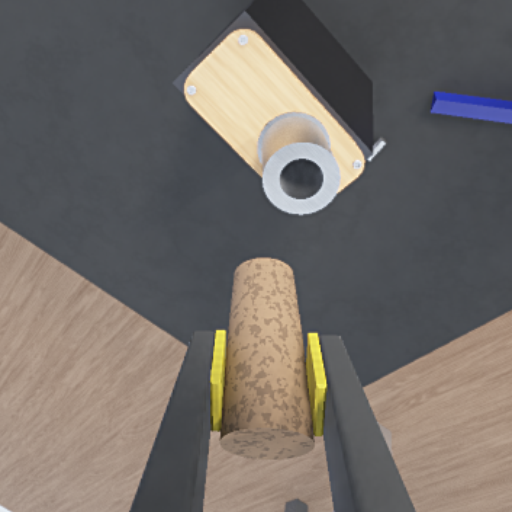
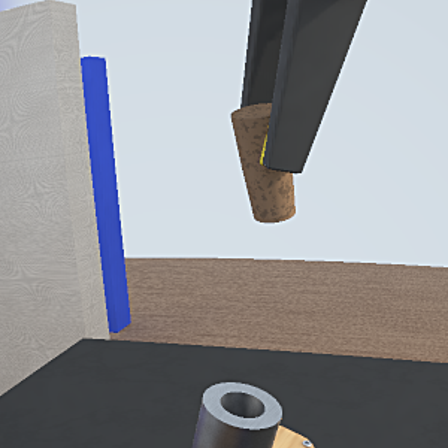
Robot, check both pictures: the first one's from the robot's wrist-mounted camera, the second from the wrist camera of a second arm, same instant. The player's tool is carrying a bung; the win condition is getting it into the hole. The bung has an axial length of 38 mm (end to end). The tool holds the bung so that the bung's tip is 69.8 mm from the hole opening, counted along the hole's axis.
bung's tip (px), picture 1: (263, 275)
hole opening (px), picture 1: (301, 179)
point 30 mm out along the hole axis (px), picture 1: (309, 213)
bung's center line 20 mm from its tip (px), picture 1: (265, 353)
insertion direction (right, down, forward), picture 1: [0.05, -0.34, 0.94]
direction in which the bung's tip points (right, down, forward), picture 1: [0.04, -0.67, 0.75]
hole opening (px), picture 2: (242, 404)
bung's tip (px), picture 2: (274, 214)
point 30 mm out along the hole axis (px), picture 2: (260, 334)
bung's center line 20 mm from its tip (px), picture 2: (266, 161)
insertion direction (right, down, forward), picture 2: [-0.16, 0.84, 0.52]
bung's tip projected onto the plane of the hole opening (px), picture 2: (235, 381)
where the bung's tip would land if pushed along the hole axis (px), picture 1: (260, 173)
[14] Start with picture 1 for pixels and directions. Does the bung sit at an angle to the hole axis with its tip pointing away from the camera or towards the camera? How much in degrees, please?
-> 21.7° towards
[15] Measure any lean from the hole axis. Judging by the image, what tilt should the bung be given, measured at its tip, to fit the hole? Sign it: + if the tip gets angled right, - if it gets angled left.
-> -2.9°
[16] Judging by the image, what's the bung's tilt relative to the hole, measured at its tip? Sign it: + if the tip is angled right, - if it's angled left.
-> 2.9°
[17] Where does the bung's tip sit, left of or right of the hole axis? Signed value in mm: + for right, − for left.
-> -15.5
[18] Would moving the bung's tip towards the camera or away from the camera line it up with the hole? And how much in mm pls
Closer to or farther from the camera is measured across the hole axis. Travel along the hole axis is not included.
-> 4.7 mm away
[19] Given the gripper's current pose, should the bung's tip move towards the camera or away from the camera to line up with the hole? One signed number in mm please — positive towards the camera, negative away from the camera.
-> -4.7
